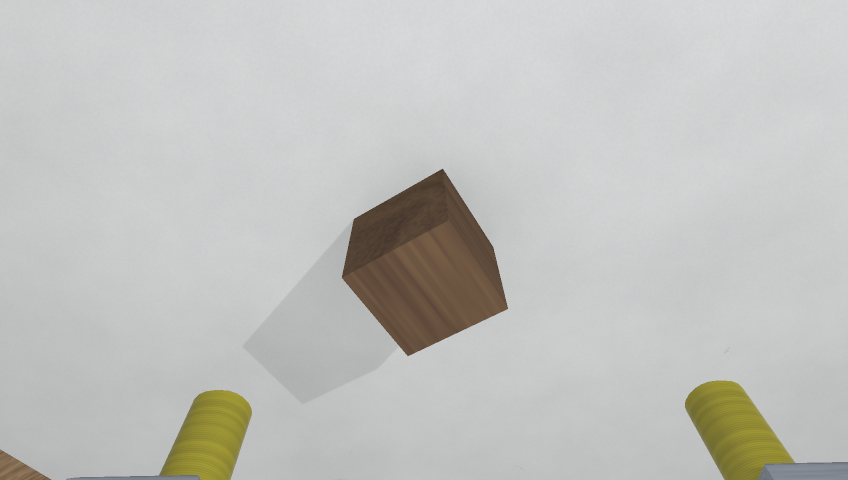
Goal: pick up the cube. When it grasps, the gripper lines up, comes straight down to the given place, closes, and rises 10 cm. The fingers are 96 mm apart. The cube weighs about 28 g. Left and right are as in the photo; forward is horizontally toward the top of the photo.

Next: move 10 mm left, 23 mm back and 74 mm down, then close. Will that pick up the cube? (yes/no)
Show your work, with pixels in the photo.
Open fingertips: (289, 292) and (554, 287)
Their height above the table: 7 mm
Way in: clear.
The fingers overlap it by 29 mm from their tips.
They meet a corner or a slope.
That's too steep for friction to hold.
Answer: no

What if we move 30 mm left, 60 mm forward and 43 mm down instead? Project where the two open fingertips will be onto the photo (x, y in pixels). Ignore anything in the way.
(128, 83) and (539, 76)

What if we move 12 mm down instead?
(266, 367) and (663, 360)

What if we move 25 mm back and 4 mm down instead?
(273, 464) and (654, 456)

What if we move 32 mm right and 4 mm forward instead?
(397, 392) and (836, 383)

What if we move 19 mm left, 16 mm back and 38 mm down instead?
(231, 348) and (554, 342)
